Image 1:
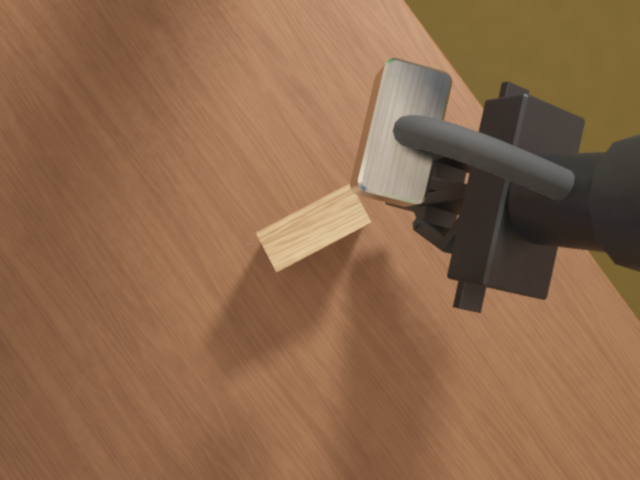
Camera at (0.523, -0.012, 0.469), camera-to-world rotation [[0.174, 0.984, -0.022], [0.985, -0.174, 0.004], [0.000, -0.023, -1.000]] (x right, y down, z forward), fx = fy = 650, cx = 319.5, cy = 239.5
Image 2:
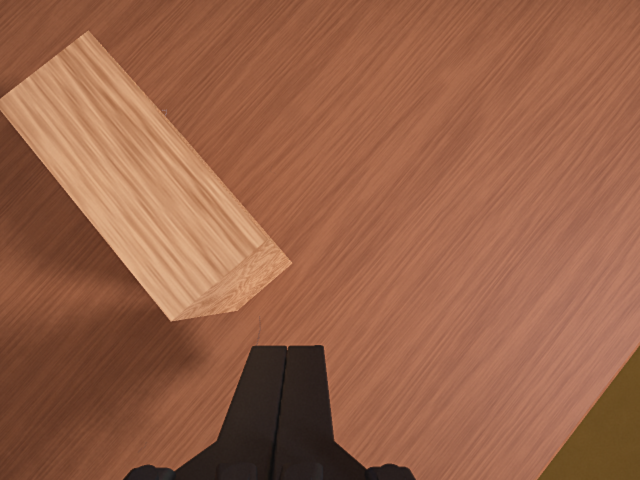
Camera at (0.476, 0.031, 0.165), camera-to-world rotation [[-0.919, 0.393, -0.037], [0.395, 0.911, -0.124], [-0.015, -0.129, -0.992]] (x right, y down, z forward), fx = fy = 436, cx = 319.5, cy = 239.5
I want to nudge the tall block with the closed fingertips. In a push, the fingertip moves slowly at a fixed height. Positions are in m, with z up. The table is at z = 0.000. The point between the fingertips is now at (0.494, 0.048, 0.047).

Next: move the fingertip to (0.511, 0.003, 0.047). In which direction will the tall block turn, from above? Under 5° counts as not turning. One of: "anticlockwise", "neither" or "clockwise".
clockwise
